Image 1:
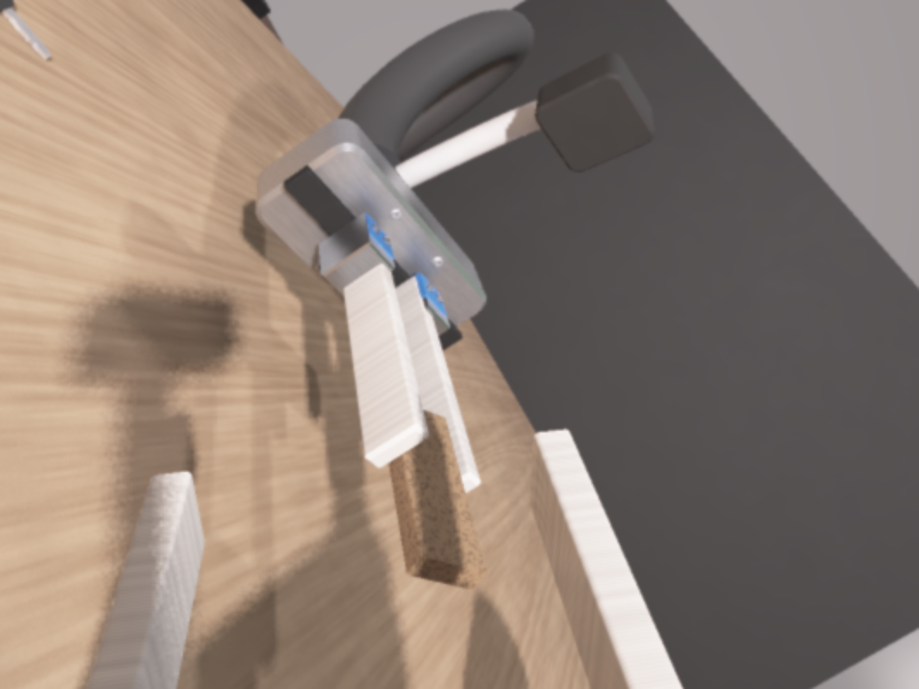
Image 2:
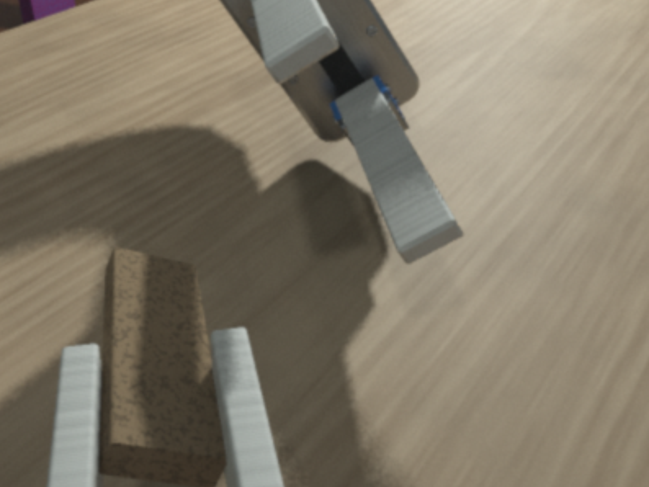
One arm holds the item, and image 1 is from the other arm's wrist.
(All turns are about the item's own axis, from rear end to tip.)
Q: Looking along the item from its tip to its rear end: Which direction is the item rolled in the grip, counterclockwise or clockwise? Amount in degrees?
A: 21.7° counterclockwise
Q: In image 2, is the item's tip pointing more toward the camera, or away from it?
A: away
